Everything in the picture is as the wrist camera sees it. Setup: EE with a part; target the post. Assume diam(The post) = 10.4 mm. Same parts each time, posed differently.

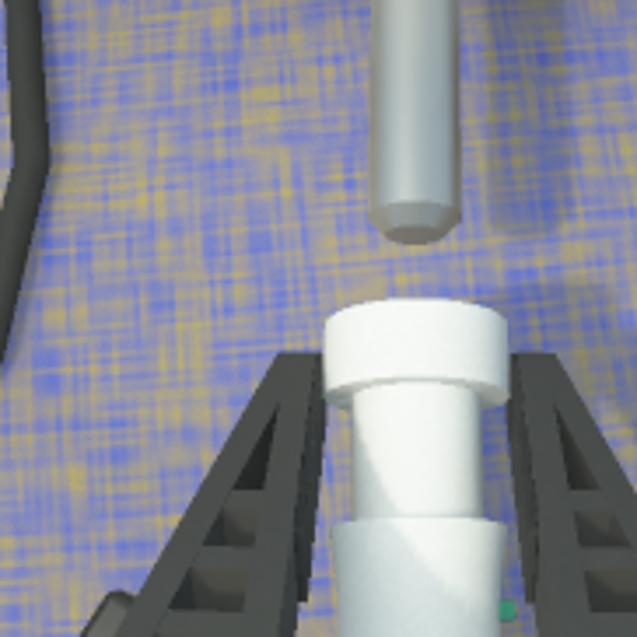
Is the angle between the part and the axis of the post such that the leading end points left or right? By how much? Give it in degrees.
0°

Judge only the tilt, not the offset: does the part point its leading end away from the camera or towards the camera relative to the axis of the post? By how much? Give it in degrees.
0°
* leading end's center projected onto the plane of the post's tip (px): (416, 235)

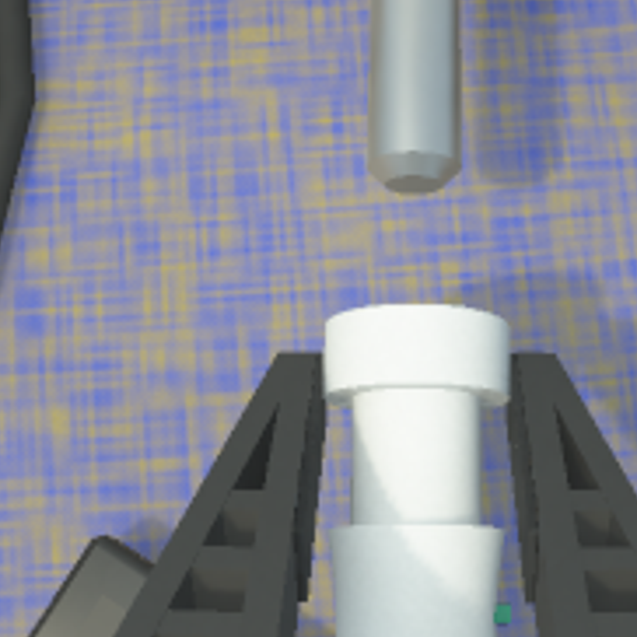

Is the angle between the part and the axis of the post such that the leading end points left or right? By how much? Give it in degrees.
0°

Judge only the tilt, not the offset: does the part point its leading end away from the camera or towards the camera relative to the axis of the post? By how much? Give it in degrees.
0°

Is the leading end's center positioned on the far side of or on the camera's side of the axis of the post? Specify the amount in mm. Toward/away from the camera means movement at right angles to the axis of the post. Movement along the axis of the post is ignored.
1.3 mm to the far side
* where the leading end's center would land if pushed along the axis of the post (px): (417, 189)

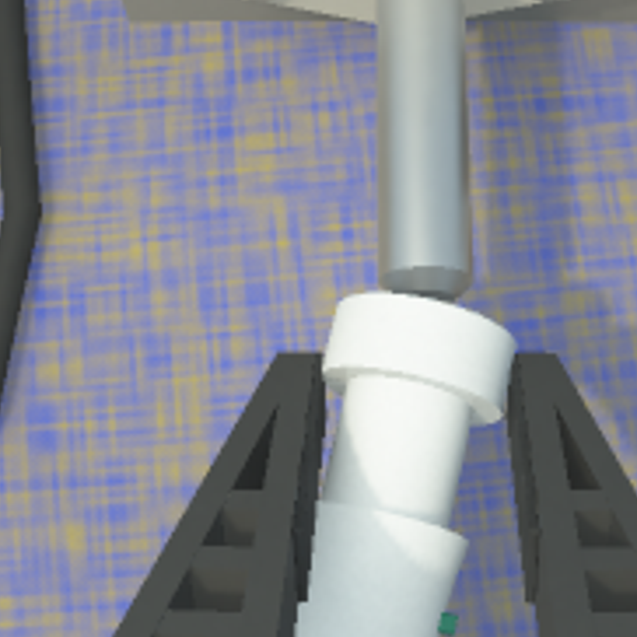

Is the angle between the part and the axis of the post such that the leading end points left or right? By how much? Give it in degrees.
13° right

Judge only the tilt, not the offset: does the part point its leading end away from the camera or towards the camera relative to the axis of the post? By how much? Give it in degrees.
1° away

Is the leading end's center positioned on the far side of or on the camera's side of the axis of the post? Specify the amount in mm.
0.1 mm to the camera's side
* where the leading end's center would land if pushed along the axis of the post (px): (426, 298)
